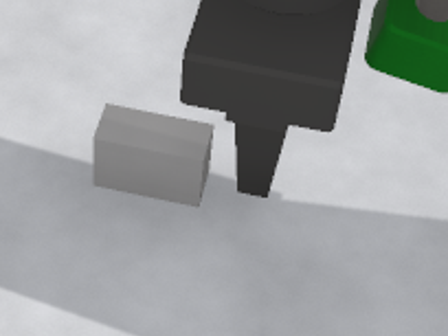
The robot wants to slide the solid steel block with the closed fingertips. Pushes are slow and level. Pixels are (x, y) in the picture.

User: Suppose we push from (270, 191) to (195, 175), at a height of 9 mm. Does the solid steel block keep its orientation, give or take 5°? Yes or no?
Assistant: Yes
